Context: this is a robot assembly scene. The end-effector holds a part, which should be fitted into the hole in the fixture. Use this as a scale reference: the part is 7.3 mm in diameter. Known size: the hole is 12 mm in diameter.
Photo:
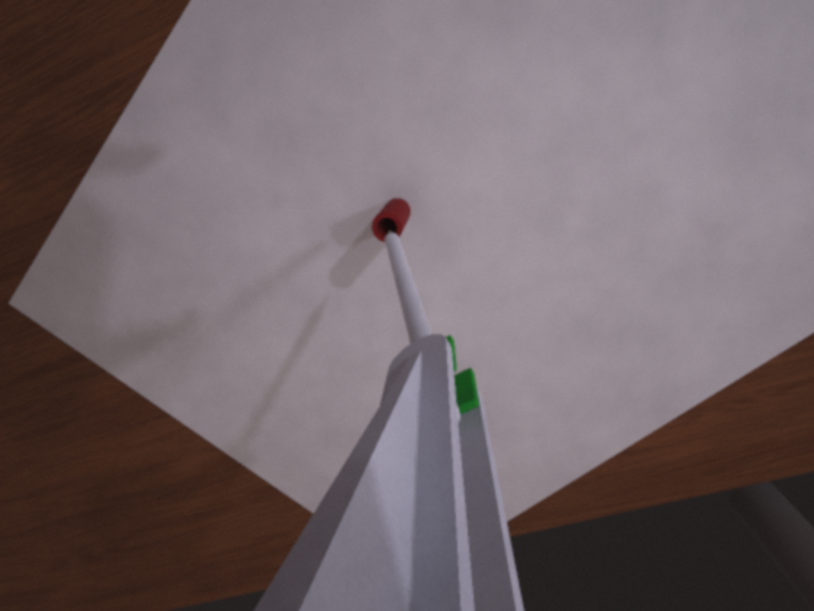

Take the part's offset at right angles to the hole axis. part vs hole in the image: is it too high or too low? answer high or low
high
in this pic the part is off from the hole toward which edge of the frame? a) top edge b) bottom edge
a
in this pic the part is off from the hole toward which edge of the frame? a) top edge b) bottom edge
a
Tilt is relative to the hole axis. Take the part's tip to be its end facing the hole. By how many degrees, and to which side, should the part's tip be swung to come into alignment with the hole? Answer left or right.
14 degrees, right
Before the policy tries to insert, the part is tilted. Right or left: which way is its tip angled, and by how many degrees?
Left, 14 degrees
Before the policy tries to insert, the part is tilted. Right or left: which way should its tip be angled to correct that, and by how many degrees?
Right, 14 degrees
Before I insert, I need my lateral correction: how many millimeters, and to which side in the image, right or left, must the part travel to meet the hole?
4.1 mm, left
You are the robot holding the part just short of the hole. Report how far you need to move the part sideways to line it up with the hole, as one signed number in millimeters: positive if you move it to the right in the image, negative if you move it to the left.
-4.1 mm
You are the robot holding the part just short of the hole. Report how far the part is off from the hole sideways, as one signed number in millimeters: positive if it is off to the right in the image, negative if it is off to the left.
+4.1 mm
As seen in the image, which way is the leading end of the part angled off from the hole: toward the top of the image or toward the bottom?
top
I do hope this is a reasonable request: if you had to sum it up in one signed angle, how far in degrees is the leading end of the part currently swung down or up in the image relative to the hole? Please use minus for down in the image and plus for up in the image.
+3°
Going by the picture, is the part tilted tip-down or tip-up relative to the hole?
tip-up
